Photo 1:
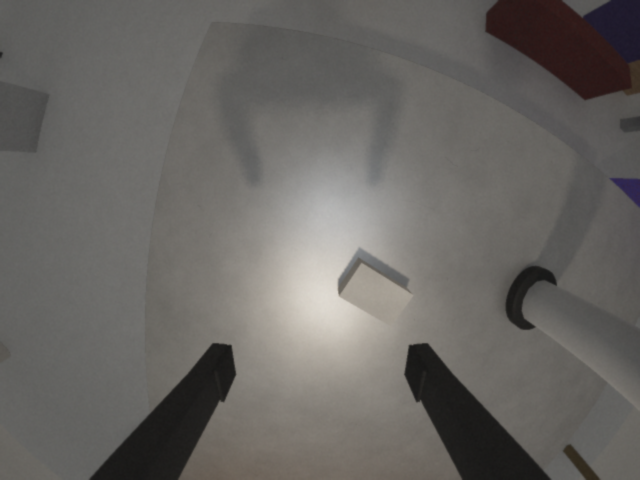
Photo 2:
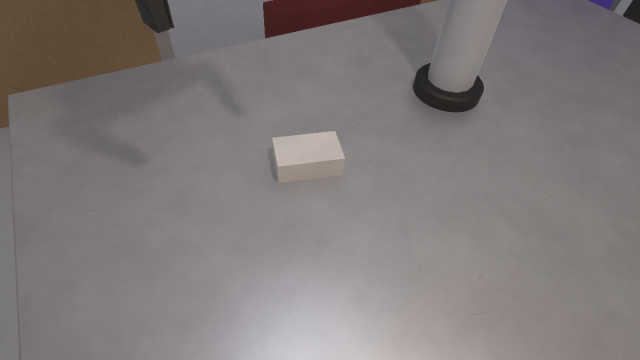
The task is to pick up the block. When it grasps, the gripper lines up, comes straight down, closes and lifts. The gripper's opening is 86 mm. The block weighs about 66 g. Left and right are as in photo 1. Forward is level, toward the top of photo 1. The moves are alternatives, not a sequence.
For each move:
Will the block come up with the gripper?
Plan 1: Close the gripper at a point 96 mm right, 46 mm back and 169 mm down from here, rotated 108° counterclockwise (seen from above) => No.
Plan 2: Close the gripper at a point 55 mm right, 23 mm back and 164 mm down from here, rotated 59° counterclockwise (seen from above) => Yes.
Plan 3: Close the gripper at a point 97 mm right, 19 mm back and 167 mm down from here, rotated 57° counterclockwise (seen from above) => No.
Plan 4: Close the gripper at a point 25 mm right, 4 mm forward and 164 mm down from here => No.
